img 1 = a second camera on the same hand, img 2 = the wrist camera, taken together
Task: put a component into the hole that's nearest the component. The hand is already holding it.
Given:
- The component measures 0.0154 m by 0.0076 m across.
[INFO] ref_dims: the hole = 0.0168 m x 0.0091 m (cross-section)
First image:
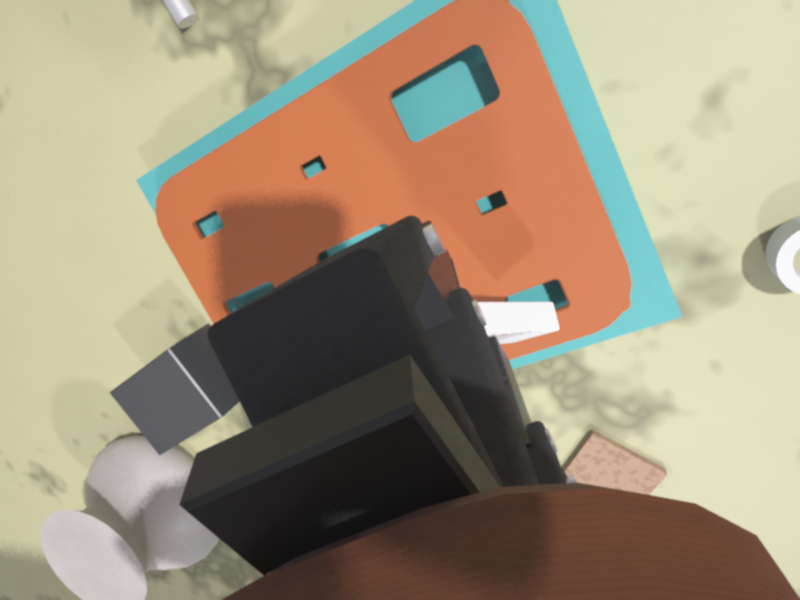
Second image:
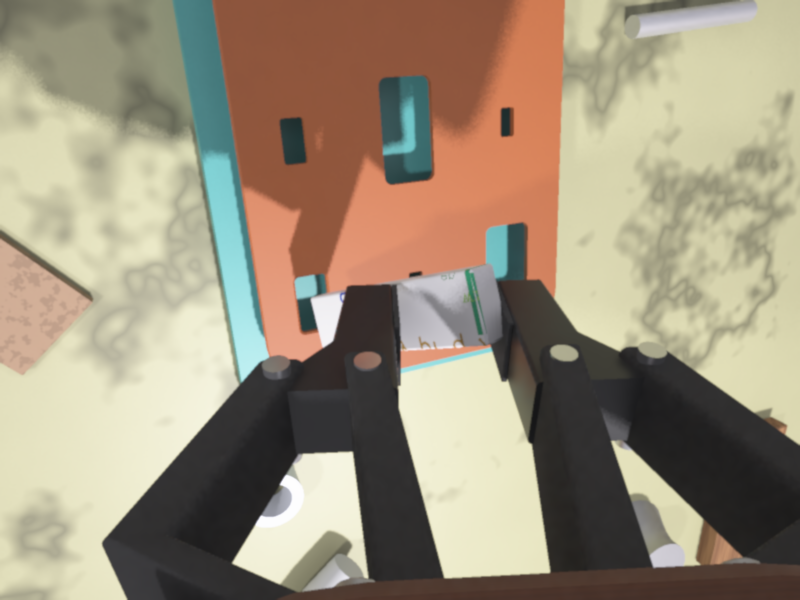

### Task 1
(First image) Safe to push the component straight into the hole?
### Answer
No. Swing the component's rear end 30° right and 13° away from the camera, pivoting on its tip. Then guide it straight in.
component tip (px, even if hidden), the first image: (531, 322)
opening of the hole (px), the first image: (536, 302)
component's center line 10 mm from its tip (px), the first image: (511, 323)
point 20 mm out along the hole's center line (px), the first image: (529, 328)
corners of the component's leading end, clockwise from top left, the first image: (507, 317), (552, 303), (558, 328), (512, 340)
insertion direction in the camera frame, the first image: [0.30, -0.34, 0.89]
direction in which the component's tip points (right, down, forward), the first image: [0.70, 0.00, 0.72]
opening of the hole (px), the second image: (313, 304)
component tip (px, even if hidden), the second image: (327, 323)
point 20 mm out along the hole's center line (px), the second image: (332, 327)
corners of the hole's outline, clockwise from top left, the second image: (294, 278), (325, 273), (332, 327), (301, 334)
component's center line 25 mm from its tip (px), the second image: (394, 315)
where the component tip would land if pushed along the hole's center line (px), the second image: (313, 304)
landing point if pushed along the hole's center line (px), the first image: (537, 302)
